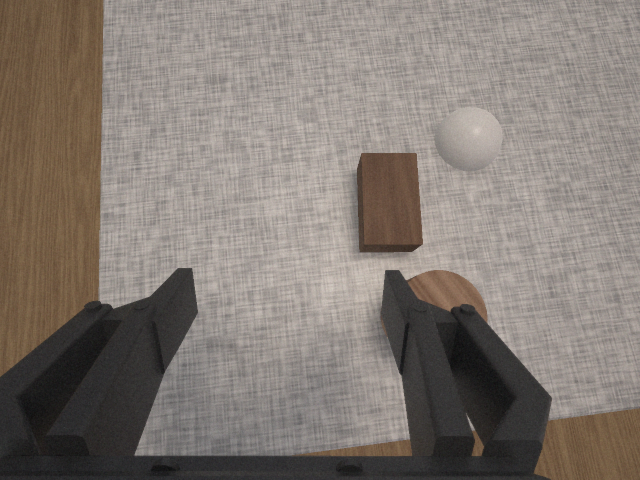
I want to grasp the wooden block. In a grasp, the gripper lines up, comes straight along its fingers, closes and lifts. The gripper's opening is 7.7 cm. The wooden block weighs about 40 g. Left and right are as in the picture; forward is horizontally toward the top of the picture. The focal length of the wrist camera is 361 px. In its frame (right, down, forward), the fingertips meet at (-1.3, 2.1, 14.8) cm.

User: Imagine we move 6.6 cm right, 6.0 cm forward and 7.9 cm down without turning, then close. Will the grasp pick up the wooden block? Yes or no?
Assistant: Yes

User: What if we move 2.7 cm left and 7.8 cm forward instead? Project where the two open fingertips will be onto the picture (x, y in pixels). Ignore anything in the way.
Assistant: (148, 117) and (317, 120)

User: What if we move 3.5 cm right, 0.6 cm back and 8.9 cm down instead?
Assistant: (292, 311) and (410, 312)

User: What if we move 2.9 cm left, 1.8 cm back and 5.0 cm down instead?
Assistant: (167, 332) and (312, 333)

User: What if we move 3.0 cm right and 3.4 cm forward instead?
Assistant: (270, 211) and (448, 213)

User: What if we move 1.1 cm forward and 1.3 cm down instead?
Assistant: (206, 269) and (376, 271)

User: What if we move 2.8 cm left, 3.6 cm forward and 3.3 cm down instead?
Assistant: (165, 226) and (314, 228)

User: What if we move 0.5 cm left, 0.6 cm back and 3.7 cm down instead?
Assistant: (207, 309) and (359, 310)
